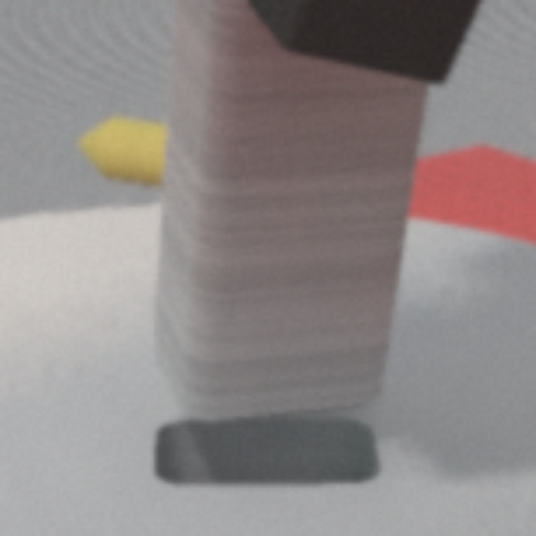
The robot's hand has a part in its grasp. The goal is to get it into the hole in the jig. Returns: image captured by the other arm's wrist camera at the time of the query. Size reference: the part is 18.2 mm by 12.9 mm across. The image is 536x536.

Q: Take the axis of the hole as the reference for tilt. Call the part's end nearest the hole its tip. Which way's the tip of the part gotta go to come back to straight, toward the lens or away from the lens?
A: Toward
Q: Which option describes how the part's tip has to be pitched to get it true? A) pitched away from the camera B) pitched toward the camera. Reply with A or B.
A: B
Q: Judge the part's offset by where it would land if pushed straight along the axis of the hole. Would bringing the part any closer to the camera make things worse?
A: No
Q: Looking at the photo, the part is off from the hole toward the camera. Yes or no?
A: No
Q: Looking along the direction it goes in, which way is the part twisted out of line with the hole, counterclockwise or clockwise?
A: It's twisted 16° counterclockwise out of line.
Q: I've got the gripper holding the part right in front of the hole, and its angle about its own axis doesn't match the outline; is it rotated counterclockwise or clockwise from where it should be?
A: It's rotated 16° counterclockwise from where it should be.
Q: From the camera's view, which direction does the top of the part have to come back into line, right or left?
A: Left
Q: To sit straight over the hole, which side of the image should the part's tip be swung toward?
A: Right
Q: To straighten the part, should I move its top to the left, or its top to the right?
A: Top to the left
